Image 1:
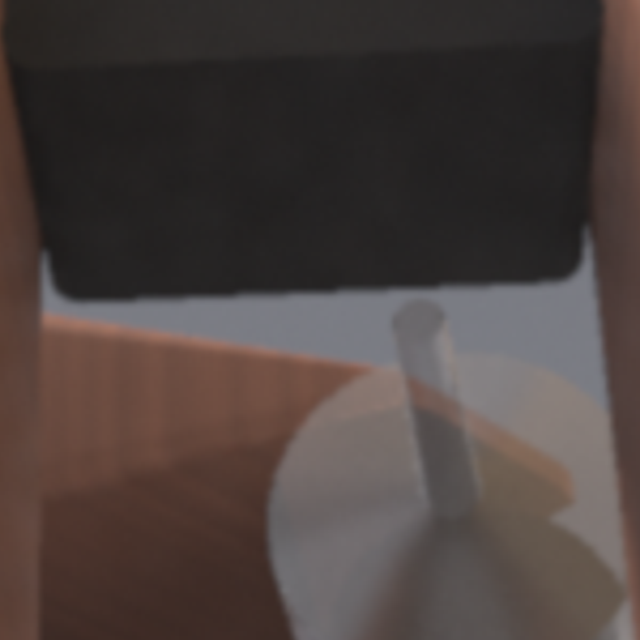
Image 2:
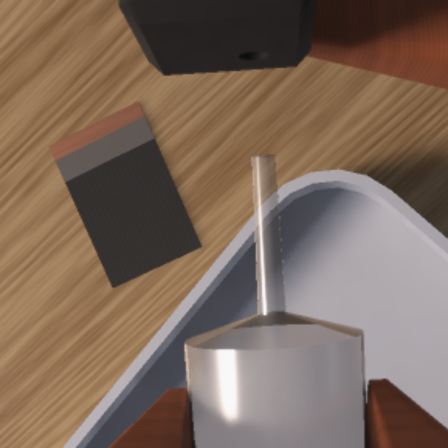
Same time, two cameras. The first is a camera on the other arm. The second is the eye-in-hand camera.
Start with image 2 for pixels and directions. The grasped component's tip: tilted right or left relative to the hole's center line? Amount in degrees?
left, 1°
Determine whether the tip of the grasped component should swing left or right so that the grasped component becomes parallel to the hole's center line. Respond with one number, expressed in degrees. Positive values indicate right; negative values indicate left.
1
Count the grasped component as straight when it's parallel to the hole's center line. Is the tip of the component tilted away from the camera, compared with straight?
No
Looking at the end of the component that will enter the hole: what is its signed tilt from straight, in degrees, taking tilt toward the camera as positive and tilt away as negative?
6°
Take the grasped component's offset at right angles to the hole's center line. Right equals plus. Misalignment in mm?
1 mm
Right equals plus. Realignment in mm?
-1 mm
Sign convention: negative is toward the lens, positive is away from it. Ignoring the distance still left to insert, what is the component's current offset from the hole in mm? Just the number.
1
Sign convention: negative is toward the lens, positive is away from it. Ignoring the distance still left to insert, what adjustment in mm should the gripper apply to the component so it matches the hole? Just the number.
-1
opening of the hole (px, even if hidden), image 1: (399, 192)
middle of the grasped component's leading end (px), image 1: (418, 320)
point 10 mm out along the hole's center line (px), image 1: (400, 295)
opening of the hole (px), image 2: (254, 55)
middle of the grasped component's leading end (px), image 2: (263, 156)
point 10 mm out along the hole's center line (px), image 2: (257, 141)
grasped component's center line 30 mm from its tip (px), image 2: (276, 393)
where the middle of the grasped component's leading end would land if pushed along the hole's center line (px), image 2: (259, 57)
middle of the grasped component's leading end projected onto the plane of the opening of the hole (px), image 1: (418, 201)
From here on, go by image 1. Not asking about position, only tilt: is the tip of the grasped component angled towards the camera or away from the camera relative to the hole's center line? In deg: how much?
0°
